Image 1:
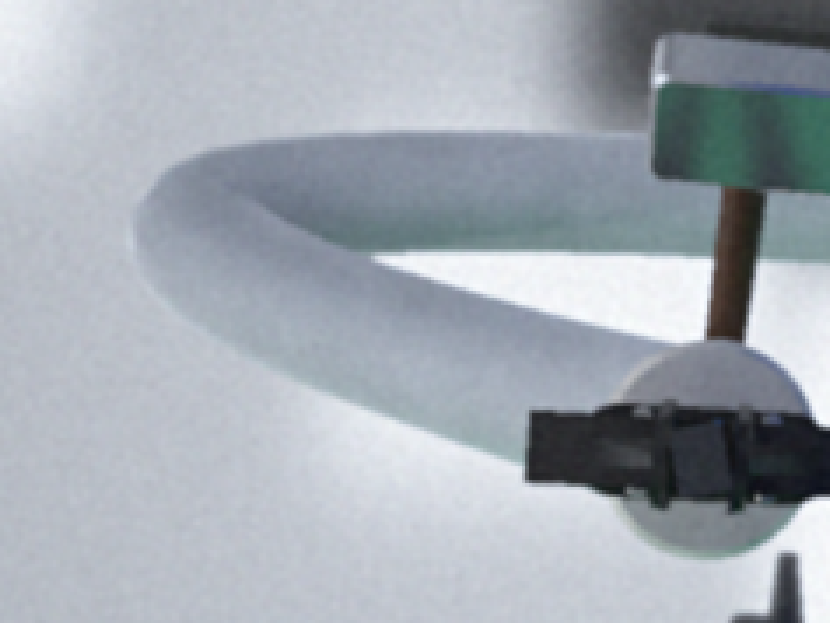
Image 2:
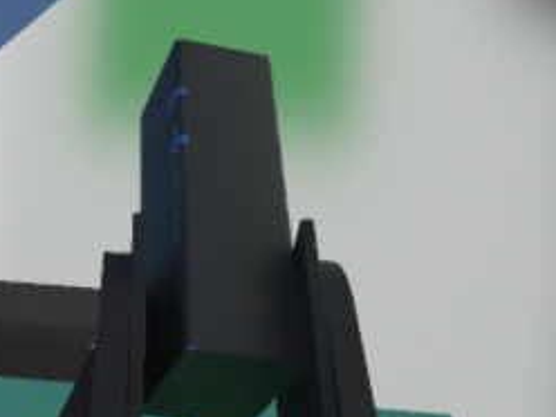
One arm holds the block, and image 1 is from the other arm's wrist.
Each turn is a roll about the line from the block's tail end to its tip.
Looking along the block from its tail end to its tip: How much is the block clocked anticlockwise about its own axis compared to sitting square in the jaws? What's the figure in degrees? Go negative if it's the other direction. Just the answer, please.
-14
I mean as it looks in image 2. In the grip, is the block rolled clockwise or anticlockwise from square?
Clockwise
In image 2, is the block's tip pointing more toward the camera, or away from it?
Away
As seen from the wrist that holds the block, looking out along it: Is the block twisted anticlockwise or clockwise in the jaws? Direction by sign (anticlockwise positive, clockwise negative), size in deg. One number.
-14
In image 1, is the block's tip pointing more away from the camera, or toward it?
Toward
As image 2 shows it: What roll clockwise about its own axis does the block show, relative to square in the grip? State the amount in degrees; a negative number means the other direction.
14
